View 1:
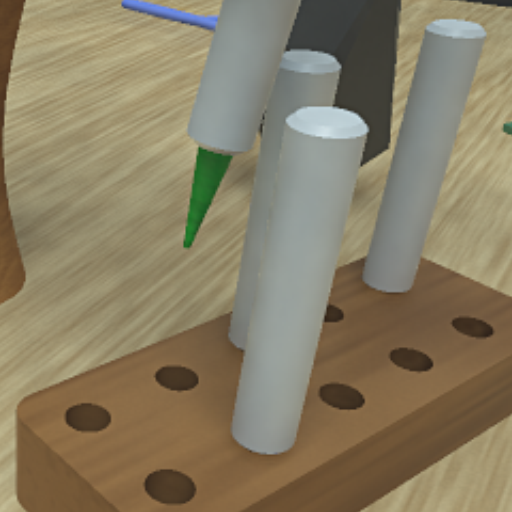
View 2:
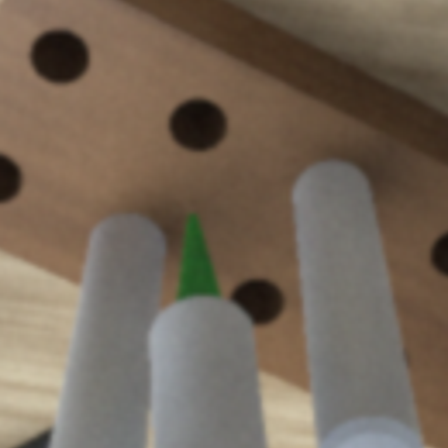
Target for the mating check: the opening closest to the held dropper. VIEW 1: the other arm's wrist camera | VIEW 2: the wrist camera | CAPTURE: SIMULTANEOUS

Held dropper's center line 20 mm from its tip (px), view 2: (202, 350)
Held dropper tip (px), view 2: (192, 217)
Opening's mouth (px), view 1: (176, 377)
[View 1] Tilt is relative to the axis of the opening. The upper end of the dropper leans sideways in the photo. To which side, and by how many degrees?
Right, 9°
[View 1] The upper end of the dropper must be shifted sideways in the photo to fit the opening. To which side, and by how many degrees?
Left, 9°
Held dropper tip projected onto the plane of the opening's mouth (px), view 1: (170, 376)
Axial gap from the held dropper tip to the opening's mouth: 24.9 mm
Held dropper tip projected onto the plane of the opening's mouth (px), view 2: (198, 116)
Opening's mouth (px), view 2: (198, 125)
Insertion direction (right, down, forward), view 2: [0.02, -0.38, 0.93]
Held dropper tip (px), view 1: (186, 247)
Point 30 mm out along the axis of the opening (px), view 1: (197, 219)
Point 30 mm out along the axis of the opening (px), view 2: (191, 251)
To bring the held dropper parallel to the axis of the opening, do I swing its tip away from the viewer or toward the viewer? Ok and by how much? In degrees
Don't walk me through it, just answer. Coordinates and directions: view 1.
2° away
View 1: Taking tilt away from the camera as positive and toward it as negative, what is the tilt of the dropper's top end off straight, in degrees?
+2°
